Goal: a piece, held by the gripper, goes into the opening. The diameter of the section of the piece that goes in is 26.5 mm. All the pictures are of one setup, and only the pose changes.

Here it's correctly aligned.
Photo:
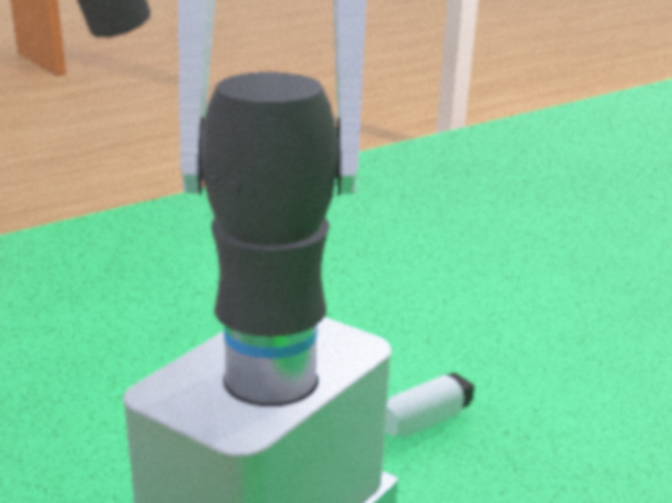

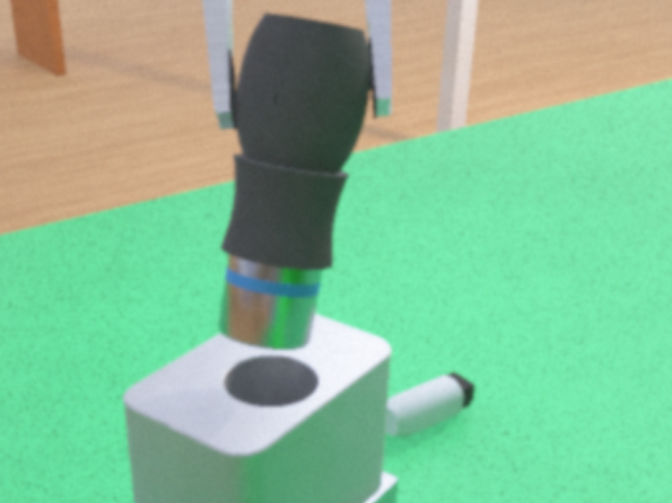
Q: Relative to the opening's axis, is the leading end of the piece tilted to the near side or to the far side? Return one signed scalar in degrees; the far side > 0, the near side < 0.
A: -15
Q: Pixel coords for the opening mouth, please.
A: (270, 379)

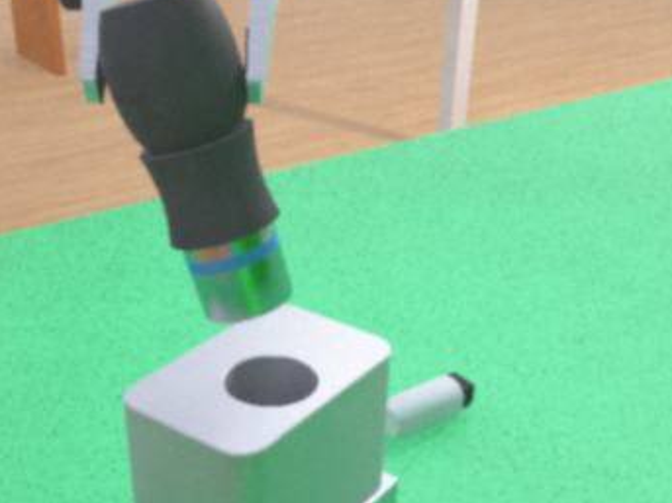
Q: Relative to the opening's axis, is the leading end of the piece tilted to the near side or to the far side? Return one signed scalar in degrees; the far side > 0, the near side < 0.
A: -7
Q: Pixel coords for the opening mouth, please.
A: (270, 379)

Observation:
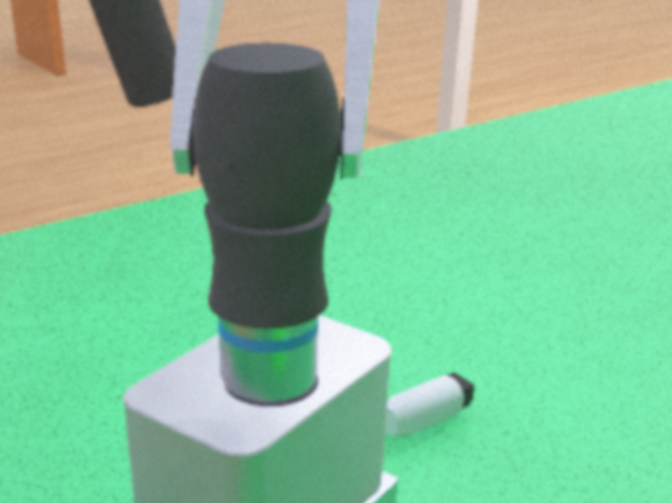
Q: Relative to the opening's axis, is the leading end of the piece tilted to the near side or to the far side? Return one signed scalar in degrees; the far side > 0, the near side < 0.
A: 0
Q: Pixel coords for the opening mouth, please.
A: (270, 379)

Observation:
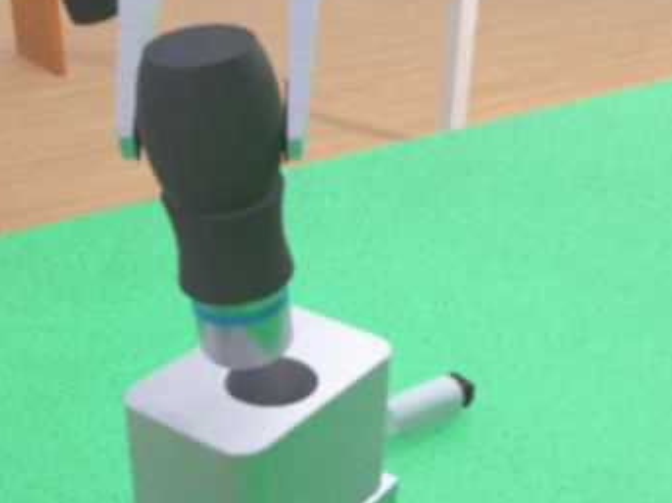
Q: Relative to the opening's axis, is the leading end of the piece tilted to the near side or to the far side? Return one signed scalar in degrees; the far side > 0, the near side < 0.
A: 7
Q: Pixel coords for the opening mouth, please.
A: (270, 379)

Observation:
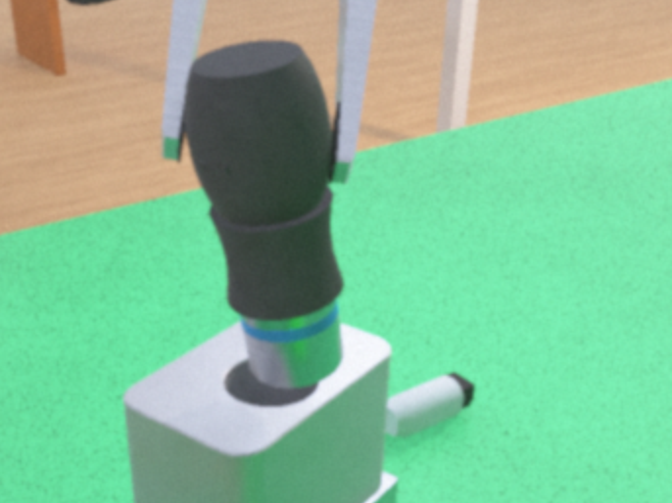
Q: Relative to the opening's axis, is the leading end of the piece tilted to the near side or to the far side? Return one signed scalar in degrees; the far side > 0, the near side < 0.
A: 2
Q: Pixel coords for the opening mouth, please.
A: (270, 379)

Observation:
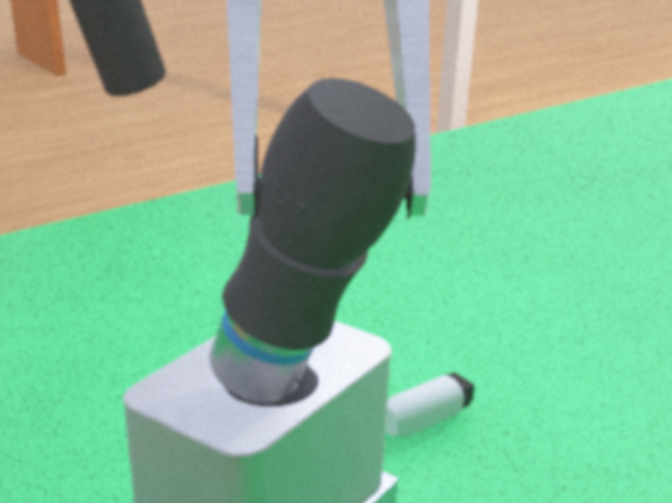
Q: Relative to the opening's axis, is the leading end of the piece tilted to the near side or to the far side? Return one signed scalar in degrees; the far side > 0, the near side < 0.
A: 12
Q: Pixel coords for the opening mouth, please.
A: (270, 379)
